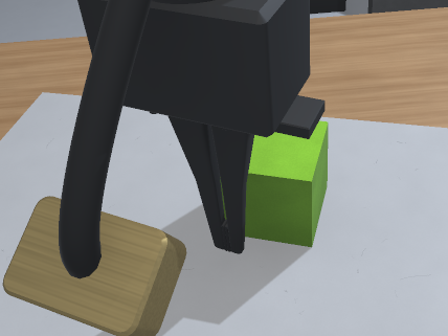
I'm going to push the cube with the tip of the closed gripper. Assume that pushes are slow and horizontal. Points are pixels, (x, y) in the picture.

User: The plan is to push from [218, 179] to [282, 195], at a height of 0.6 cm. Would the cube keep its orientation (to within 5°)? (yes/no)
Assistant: no
